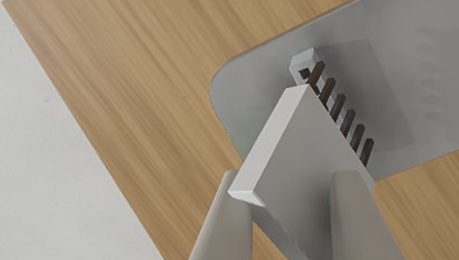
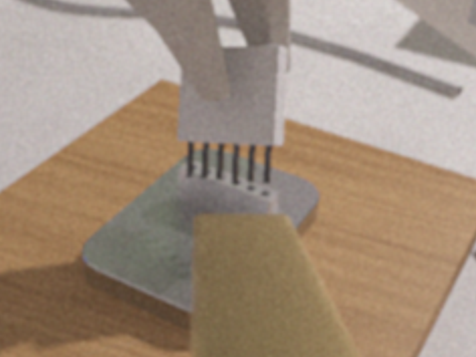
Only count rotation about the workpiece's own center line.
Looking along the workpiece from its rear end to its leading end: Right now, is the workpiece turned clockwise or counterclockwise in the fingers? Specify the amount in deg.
counterclockwise, 35°
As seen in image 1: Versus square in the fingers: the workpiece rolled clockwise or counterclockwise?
counterclockwise
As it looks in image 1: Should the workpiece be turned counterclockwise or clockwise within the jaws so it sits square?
clockwise
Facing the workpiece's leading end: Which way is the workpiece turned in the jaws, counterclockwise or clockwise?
clockwise
